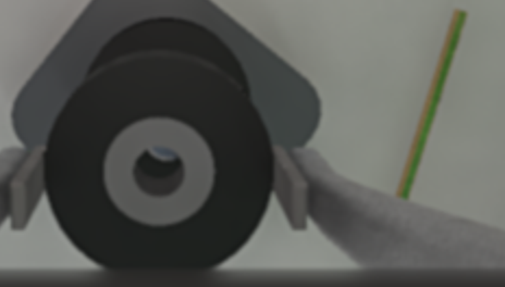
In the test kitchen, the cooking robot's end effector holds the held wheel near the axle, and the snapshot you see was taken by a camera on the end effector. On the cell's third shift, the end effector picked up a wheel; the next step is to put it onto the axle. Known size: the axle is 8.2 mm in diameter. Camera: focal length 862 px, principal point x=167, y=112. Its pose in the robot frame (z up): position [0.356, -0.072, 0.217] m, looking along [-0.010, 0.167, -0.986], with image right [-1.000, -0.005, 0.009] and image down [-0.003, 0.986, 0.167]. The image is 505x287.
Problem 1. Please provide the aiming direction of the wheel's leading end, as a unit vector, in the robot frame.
[0.00, 0.00, -1.00]
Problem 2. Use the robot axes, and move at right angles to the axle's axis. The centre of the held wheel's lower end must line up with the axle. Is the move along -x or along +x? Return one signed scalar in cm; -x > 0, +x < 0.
0.15
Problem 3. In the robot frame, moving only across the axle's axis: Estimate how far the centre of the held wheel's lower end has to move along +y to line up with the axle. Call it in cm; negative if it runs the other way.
-0.27
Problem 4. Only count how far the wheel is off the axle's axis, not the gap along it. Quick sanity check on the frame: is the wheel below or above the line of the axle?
Below
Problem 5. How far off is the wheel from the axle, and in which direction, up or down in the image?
2.7 mm down
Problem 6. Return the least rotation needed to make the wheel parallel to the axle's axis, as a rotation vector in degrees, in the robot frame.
[0, 0, 0]
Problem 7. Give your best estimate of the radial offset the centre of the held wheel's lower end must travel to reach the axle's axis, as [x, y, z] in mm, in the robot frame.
[-1.5, -2.7, 0.0]
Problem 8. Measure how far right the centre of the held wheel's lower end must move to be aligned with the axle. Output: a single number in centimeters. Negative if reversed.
0.15
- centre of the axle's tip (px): x=167, y=138
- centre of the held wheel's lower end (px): x=159, y=155
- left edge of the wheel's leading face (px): x=52, y=155
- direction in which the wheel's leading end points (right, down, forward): [-0.01, -0.17, 0.99]
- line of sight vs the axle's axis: 11°
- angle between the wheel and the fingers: 0°
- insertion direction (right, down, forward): [-0.01, -0.17, 0.99]
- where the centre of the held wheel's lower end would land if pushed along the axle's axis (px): x=159, y=153
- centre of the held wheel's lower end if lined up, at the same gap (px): x=167, y=140
